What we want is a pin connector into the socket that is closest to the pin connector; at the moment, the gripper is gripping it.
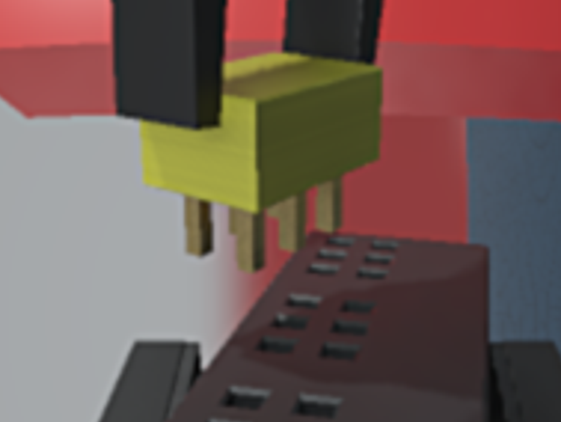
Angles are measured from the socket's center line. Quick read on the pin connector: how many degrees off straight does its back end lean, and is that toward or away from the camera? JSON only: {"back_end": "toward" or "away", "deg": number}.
{"back_end": "toward", "deg": 6}

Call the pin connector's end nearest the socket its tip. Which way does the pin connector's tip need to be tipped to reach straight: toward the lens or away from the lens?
Toward the lens, by 6°.

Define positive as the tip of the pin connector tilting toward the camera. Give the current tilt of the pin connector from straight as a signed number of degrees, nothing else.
-6

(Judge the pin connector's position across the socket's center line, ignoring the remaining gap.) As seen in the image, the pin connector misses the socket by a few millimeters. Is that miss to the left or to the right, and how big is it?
To the left, 7.1 mm

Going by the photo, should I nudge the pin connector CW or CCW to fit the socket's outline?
Nudge it 24° CCW.

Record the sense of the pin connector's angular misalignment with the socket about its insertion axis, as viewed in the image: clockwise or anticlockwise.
clockwise

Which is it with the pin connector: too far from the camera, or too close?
Too close to the camera, 2.4 mm.

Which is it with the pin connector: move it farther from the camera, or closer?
Move it farther from the camera, 2.4 mm.
